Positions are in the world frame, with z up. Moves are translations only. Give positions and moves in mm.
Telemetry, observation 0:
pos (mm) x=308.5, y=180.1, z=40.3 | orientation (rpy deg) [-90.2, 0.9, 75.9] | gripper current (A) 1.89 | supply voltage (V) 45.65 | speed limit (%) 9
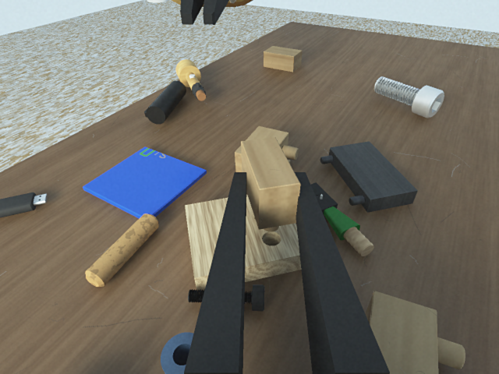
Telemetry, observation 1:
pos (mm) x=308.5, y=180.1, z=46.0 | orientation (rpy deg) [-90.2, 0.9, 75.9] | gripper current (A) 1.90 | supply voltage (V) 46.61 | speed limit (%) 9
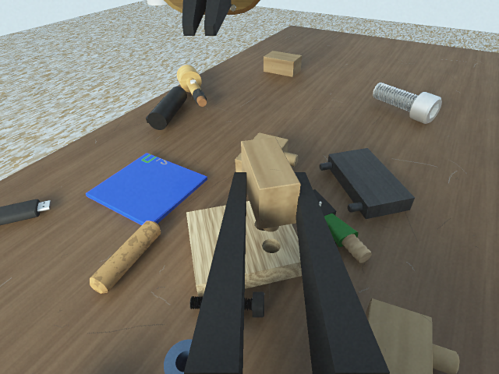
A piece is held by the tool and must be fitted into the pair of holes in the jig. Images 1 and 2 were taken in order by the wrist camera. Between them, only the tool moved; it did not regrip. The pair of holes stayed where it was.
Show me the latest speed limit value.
9%

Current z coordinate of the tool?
46.0 mm

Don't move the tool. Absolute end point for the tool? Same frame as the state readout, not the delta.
x=308.5, y=180.1, z=46.0
